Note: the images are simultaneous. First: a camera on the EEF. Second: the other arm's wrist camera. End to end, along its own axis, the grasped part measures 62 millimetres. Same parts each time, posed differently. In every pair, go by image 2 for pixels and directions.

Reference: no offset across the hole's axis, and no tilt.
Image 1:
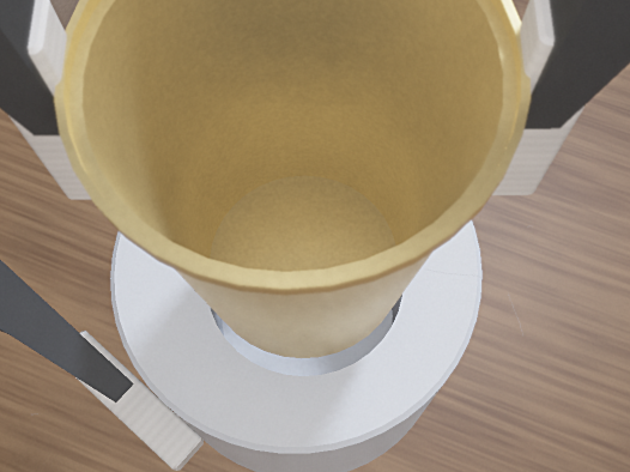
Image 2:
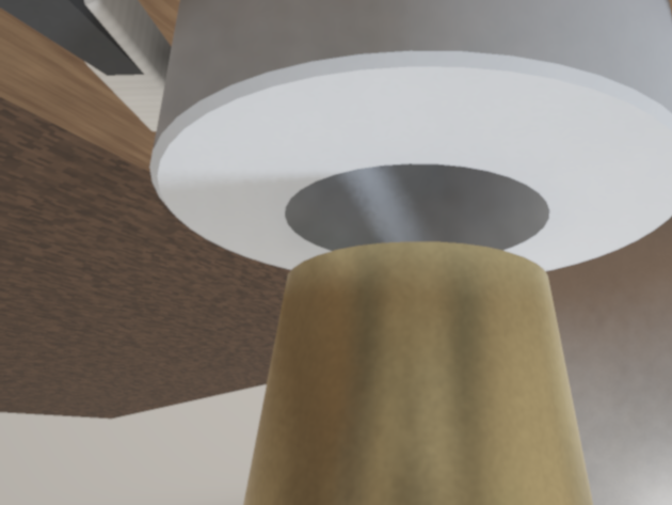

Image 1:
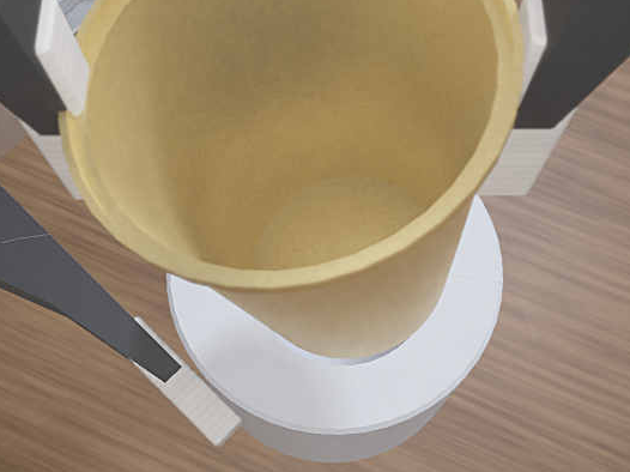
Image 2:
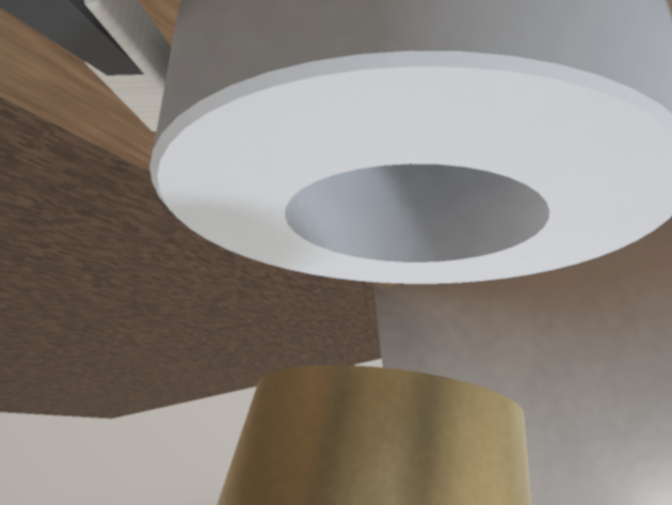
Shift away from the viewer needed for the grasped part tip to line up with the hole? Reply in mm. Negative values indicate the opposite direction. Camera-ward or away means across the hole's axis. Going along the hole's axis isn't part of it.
-4.5
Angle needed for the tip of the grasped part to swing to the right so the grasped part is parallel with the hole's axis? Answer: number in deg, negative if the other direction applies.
-6
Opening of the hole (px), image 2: (417, 221)
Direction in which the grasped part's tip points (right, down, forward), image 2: [0.10, -0.85, 0.51]
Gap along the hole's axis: 25.7 mm
